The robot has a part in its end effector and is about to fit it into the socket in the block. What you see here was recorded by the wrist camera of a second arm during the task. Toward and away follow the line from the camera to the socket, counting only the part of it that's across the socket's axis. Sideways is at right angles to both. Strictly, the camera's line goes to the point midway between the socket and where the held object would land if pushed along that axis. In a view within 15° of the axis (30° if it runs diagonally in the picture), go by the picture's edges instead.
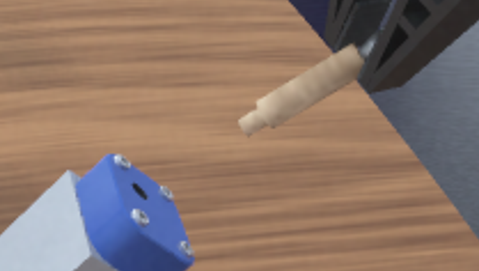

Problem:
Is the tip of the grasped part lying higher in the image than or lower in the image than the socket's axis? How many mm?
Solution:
lower, 5.8 mm

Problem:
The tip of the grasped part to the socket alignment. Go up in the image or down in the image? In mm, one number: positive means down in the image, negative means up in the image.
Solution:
-5.8

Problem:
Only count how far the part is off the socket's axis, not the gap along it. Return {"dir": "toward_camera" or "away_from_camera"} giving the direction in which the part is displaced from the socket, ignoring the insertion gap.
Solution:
{"dir": "toward_camera"}

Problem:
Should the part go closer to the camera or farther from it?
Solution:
Farther

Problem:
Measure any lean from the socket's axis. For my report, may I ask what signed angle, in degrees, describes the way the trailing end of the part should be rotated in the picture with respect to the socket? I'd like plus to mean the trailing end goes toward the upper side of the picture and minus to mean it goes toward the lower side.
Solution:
+9°
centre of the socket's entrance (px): [140, 191]
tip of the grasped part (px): [243, 128]
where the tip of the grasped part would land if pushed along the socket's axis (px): [148, 211]
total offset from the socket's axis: 8.3 mm
